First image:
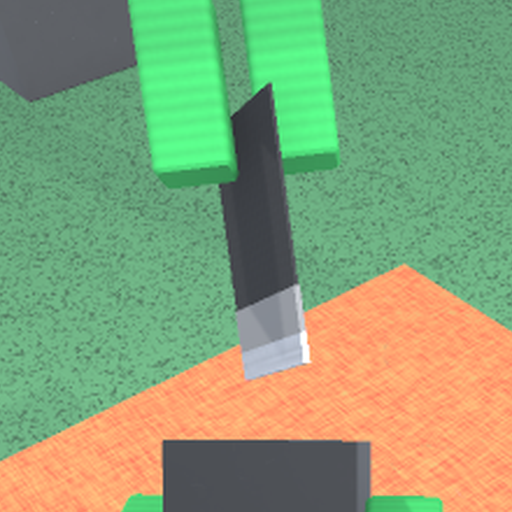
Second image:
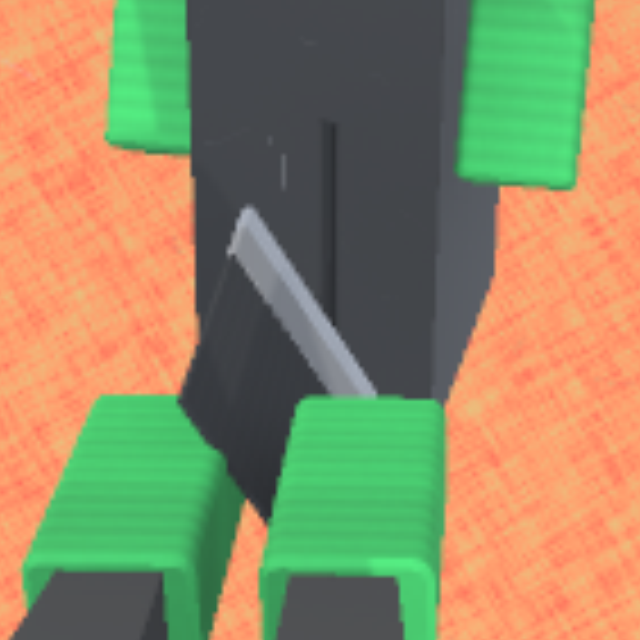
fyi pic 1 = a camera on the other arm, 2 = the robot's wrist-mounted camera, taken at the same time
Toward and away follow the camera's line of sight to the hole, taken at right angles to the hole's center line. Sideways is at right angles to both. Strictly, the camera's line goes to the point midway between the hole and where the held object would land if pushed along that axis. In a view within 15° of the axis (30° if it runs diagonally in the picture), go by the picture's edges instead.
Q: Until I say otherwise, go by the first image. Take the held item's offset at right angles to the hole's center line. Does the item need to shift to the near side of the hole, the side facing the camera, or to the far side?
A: near

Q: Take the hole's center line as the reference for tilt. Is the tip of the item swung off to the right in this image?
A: Yes.

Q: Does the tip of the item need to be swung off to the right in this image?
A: No.

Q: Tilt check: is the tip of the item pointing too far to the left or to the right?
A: right
